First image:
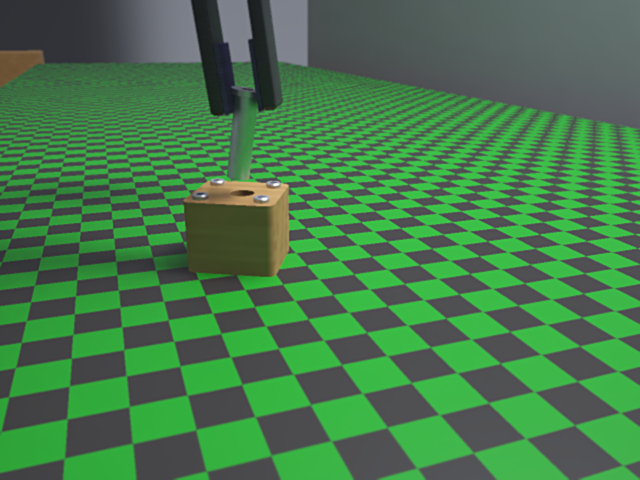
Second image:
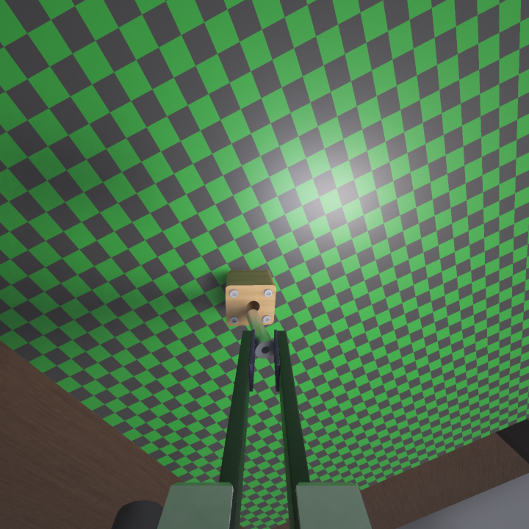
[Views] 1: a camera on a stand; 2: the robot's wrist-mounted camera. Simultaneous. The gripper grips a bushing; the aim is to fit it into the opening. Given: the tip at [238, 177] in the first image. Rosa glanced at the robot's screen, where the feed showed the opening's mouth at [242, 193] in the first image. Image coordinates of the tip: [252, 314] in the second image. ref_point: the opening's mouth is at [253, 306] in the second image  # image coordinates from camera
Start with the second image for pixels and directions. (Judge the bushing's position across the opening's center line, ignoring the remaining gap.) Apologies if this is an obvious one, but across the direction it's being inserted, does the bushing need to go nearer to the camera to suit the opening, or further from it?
nearer

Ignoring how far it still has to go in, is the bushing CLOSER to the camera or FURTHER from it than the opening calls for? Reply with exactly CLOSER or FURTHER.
FURTHER

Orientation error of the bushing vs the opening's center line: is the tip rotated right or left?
Left

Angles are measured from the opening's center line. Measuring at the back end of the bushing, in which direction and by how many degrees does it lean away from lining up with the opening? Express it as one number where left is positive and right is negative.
-8.2°

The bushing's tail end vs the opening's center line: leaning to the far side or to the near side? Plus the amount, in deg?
Far side, 0.8°
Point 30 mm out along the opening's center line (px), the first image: [239, 113]
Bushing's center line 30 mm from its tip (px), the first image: [246, 95]
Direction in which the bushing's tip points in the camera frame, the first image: [-0.15, 0.92, 0.35]
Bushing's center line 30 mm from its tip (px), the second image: [264, 346]
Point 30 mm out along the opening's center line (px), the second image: [257, 335]
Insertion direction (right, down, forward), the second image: [-0.12, -0.34, 0.93]
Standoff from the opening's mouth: 7 mm
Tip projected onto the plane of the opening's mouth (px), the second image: [251, 309]
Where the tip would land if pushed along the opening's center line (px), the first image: [238, 194]
